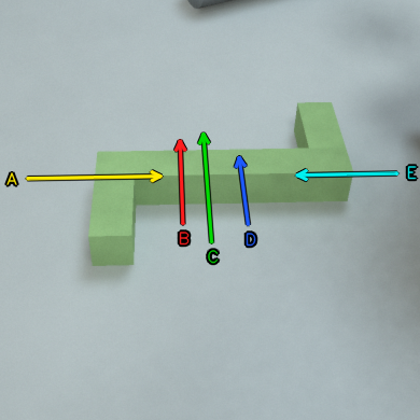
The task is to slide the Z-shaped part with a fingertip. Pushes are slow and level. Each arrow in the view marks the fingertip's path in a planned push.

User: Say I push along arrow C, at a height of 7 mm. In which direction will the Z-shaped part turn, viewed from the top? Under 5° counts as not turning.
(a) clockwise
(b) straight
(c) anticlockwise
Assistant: a
